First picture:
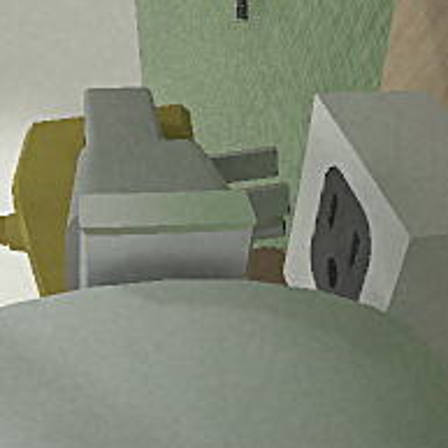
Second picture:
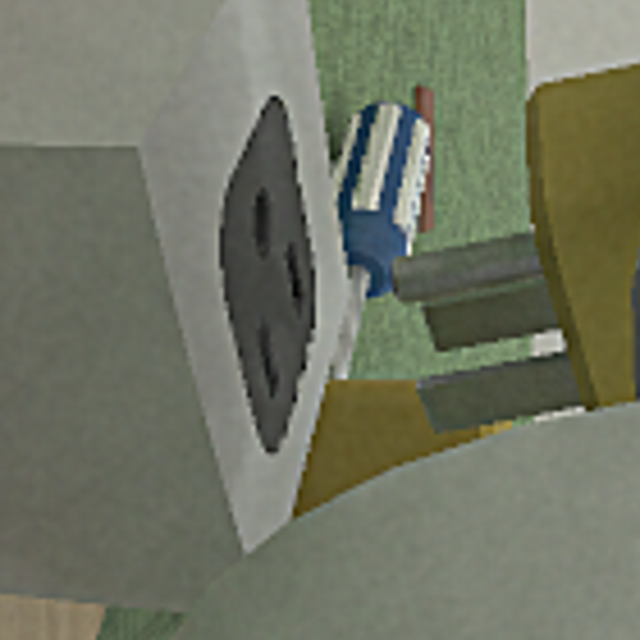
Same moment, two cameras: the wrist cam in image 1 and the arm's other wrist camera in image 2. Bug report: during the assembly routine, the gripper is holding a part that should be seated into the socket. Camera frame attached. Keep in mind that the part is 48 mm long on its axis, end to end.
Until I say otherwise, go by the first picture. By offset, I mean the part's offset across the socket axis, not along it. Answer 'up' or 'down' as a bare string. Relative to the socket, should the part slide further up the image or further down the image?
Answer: down
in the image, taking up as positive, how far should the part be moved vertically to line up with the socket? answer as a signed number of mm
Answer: -10.5 mm
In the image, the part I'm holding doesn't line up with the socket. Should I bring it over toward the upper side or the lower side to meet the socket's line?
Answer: lower
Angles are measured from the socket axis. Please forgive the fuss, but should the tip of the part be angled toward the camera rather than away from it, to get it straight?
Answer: No
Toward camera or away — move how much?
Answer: 2.6 mm away from the camera.
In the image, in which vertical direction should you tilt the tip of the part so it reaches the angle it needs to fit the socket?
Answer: Down
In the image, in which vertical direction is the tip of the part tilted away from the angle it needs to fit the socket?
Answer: Up
